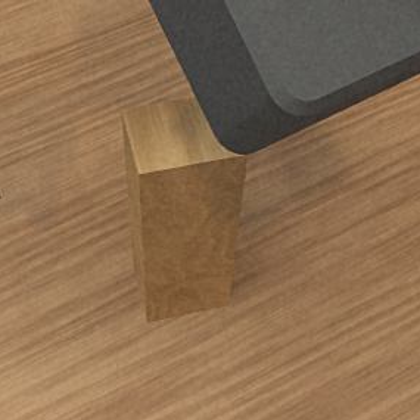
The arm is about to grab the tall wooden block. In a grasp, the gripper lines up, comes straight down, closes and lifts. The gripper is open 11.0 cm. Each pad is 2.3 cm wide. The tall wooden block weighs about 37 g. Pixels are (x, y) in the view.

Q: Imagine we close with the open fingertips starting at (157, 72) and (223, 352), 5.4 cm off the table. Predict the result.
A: It's held firmly, and lifts cleanly.
